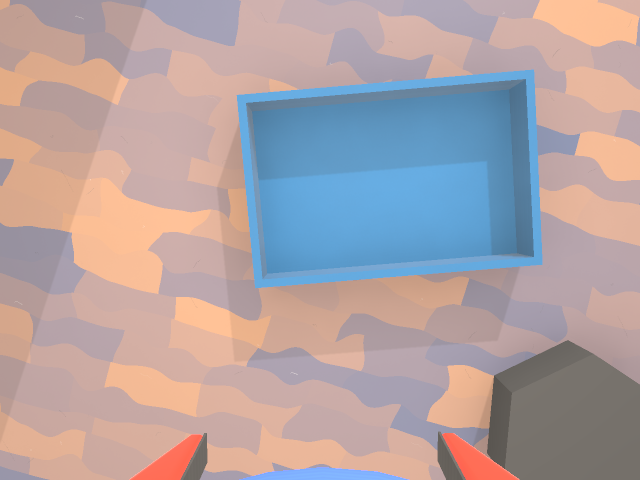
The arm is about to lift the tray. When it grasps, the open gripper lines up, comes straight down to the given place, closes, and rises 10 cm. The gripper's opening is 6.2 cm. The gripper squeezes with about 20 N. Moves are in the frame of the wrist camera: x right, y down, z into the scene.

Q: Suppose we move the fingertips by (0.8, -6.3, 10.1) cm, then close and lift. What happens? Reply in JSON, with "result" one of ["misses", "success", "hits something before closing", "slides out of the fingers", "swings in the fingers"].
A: {"result": "hits something before closing"}

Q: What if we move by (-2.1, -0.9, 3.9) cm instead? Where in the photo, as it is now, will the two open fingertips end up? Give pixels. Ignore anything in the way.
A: (176, 370) and (348, 369)

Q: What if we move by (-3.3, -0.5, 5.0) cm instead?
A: (156, 372) and (316, 371)

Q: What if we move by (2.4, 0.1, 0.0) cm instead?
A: (295, 452) and (525, 451)

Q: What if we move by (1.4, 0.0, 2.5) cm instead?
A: (269, 411) and (459, 409)
